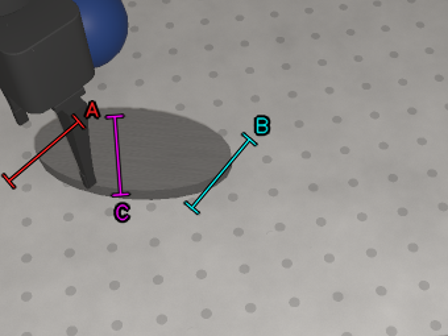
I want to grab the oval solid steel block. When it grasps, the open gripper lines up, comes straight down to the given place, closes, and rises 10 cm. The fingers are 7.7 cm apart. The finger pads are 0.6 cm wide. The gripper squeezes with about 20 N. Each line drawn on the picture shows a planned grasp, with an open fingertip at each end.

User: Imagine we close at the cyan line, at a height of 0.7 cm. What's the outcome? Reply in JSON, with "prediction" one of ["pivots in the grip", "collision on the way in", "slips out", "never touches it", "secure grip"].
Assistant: {"prediction": "slips out"}
